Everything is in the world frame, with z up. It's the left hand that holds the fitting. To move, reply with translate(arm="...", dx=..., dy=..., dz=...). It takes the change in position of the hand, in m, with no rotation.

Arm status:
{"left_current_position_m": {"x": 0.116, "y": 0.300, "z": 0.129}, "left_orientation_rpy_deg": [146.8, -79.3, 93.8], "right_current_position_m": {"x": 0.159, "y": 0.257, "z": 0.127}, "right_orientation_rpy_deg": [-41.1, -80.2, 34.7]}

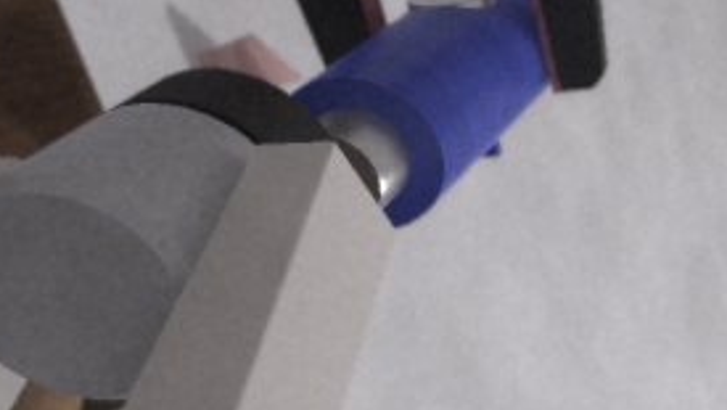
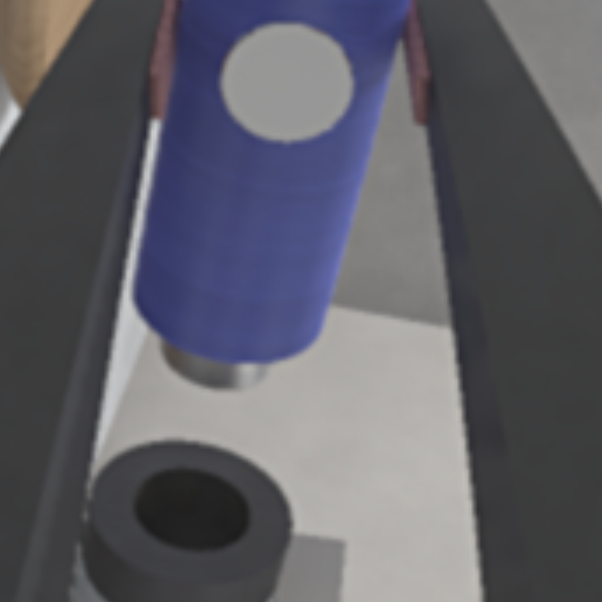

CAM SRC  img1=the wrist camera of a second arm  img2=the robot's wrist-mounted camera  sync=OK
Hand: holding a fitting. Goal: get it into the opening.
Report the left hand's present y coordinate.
0.300

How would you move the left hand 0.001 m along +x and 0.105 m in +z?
translate(arm="left", dx=0.001, dy=0.000, dz=0.105)
